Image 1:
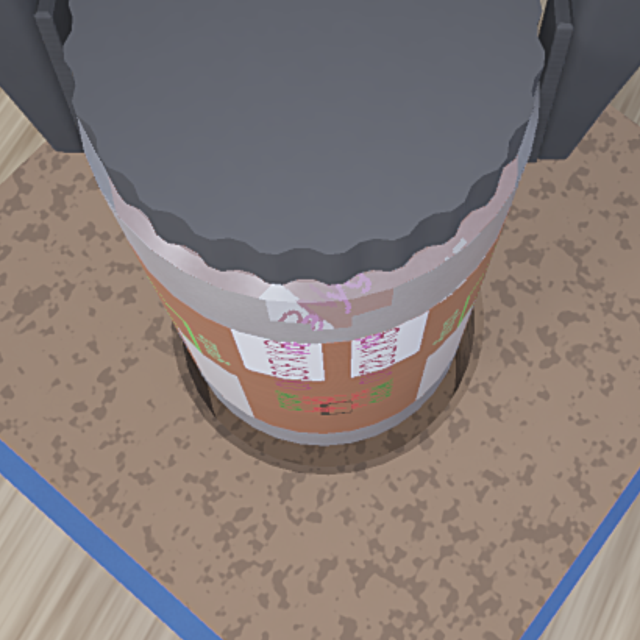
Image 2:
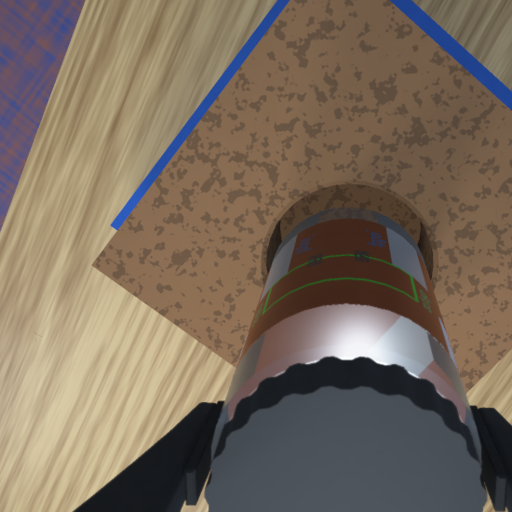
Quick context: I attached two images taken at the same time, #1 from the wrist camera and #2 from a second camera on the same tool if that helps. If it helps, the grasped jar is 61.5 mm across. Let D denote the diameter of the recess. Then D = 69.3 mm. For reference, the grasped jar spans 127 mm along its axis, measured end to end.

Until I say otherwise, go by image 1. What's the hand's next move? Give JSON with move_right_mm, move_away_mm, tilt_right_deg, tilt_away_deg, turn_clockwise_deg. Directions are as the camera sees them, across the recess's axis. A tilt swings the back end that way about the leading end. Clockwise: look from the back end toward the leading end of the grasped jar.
{"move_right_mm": 0.5, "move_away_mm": 1.5, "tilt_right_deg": 0, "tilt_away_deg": 0, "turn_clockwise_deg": 0}
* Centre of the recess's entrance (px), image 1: (329, 314)
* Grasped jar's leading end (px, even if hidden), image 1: (326, 308)
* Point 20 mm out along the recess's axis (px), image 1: (327, 290)
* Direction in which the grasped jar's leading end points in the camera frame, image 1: [-0.06, 0.38, 0.92]
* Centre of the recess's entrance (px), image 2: (349, 267)
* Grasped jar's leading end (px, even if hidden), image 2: (348, 280)
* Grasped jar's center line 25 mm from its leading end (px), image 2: (348, 306)
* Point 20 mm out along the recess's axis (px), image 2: (349, 285)
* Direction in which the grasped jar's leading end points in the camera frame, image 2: [0.01, -0.32, 0.95]
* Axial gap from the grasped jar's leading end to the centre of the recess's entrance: 11.3 mm
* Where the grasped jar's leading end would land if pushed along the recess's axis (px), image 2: (348, 270)
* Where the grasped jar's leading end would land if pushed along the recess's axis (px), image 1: (327, 321)
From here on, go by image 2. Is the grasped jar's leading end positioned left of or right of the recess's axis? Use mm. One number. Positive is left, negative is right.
0.4
